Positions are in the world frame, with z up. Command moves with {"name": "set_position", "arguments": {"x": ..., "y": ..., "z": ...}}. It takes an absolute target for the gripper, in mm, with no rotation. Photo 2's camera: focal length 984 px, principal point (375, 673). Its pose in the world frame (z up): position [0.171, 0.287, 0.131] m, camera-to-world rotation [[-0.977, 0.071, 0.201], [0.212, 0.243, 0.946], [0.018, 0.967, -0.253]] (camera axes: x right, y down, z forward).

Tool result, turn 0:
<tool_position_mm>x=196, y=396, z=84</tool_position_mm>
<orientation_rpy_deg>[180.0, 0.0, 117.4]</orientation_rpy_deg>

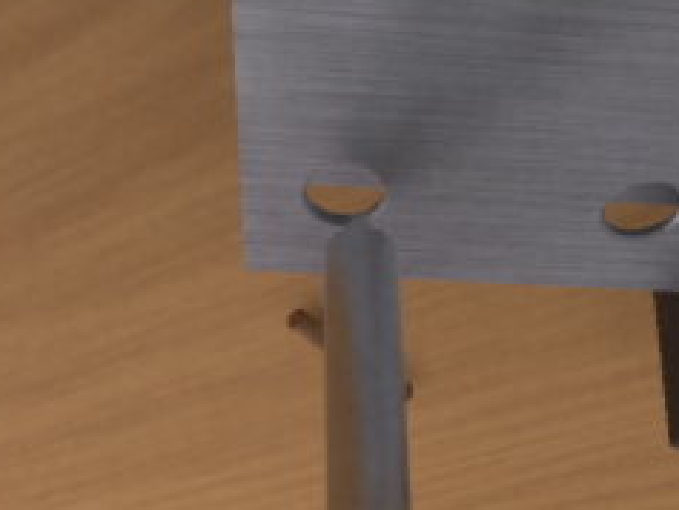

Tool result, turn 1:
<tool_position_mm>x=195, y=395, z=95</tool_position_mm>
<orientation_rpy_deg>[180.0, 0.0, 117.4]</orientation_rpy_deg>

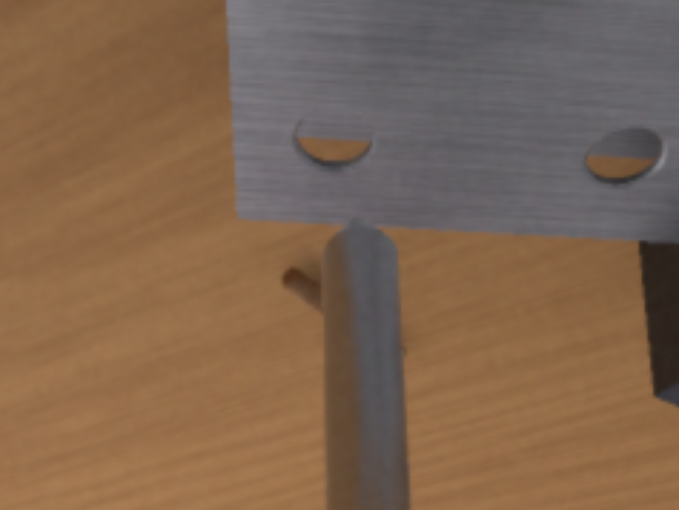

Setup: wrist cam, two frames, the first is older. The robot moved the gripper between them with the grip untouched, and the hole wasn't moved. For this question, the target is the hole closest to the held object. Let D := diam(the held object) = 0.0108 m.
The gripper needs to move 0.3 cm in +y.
{"name": "set_position", "arguments": {"x": 195, "y": 398, "z": 95}}
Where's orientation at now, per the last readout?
[180.0, 0.0, 117.4]
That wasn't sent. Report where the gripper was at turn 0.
x=196, y=396, z=84
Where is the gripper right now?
x=195, y=395, z=95
